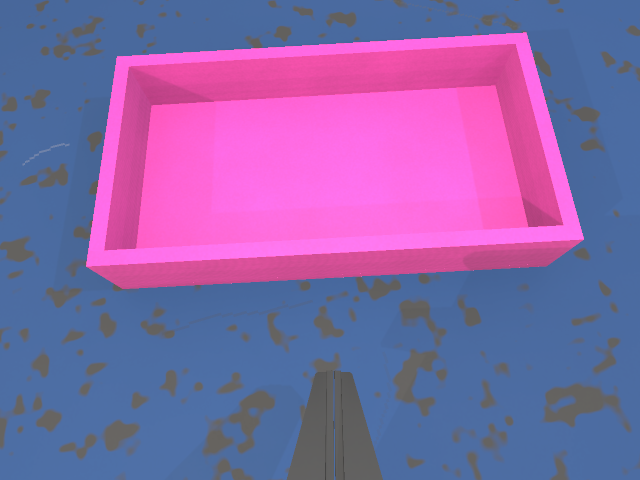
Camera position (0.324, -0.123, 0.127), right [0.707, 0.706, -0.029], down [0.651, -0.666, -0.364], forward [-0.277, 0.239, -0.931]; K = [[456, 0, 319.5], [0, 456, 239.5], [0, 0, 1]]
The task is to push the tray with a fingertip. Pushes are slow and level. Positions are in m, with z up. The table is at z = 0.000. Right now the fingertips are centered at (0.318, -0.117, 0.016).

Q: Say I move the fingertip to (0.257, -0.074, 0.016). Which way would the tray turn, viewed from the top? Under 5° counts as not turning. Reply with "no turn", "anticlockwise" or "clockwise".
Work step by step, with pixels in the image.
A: The push goes from (333, 381) to (288, 116).
In the image, it goes mostly up.
The center of mass is at (327, 165). Projected to the push's height, it's at (326, 148).
The push's line passes left of the center of mass.
Pushing up, left of the center of mass, turns it clockwise.
Answer: clockwise

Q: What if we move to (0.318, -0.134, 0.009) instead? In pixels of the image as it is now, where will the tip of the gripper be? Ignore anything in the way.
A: (284, 436)
